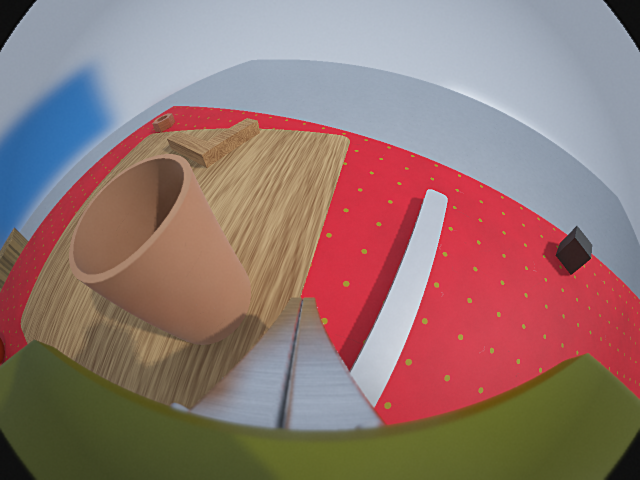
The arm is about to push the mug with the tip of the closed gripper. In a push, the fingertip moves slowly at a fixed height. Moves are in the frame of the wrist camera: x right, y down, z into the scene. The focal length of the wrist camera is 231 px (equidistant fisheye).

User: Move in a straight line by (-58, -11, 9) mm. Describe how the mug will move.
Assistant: It slides along with almost no turn.

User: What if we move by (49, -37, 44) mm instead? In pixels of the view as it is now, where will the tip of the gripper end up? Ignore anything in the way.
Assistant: (378, 236)

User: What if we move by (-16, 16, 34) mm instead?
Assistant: (283, 315)

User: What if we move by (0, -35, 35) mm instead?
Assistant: (306, 238)

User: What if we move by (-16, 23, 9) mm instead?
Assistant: (276, 339)

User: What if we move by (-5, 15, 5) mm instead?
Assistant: (296, 330)
